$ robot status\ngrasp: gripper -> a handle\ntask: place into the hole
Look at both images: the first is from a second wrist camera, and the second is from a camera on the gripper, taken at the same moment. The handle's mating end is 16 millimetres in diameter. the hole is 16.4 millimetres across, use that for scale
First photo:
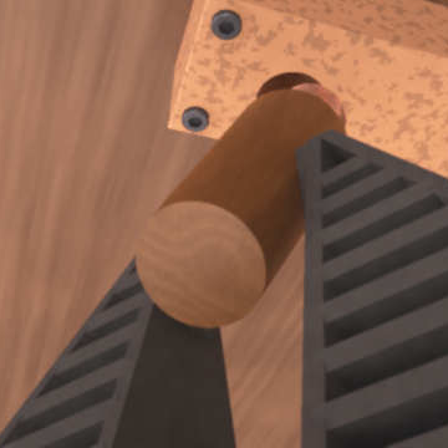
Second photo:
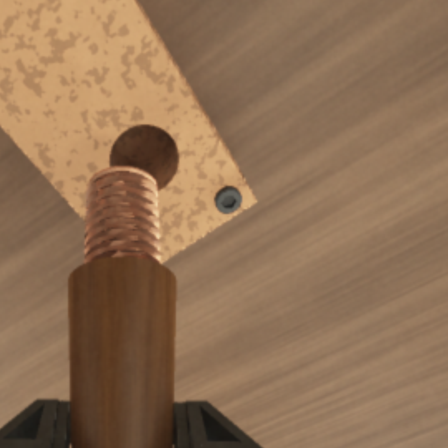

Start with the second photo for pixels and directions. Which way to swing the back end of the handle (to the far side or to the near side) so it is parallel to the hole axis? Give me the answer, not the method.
near side

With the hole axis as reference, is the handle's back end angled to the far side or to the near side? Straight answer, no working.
far side

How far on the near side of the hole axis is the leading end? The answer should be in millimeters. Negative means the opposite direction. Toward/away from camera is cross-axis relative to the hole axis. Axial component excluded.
-1

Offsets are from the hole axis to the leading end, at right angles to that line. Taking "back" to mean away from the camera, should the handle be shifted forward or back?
forward

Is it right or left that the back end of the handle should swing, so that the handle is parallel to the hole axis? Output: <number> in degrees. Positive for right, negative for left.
+4

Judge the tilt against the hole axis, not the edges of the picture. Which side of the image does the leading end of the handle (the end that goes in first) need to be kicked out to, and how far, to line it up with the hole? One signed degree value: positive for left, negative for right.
4°

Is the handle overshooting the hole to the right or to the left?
left

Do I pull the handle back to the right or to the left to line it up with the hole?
right
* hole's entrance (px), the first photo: [290, 100]
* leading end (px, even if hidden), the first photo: [311, 119]
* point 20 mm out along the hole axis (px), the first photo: [296, 157]
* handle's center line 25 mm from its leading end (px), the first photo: [287, 149]
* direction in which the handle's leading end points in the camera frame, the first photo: [0.25, -0.26, 0.93]
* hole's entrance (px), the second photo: [144, 161]
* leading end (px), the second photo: [122, 188]
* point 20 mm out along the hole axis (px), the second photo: [149, 196]
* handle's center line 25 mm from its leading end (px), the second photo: [122, 292]
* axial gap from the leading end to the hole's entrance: 12 mm
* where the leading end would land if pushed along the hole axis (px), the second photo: [121, 167]
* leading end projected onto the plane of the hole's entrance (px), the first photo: [306, 85]

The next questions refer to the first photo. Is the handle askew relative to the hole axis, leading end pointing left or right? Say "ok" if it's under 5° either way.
right

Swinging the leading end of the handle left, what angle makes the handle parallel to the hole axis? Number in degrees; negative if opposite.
+12
